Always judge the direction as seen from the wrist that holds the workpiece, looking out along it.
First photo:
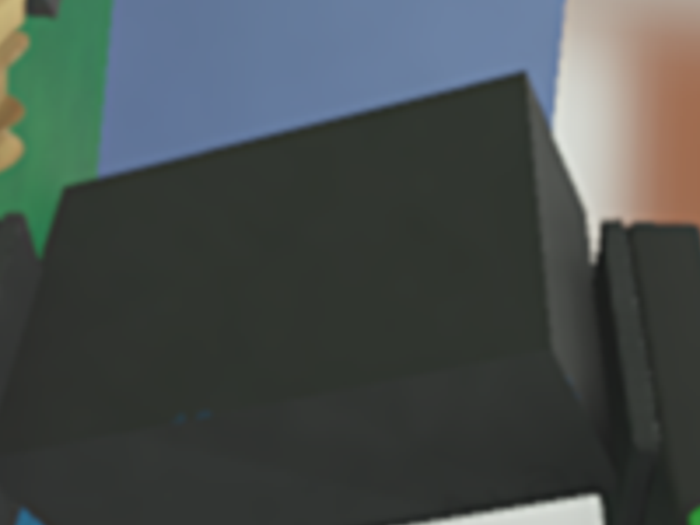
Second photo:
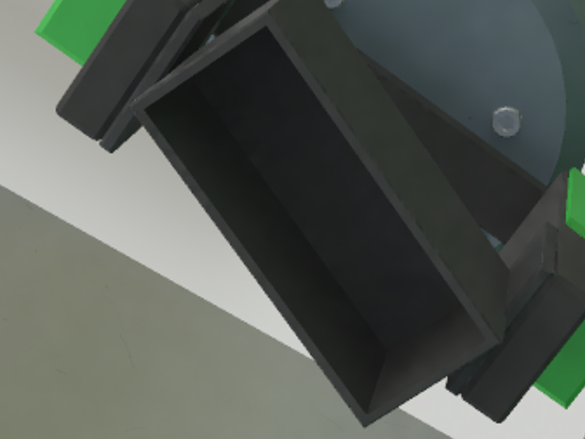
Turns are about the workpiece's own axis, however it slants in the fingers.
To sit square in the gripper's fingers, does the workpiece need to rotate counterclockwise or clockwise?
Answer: Clockwise
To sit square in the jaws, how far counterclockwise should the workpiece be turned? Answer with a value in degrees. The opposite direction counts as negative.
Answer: -20
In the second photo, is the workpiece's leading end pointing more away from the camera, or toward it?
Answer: Toward
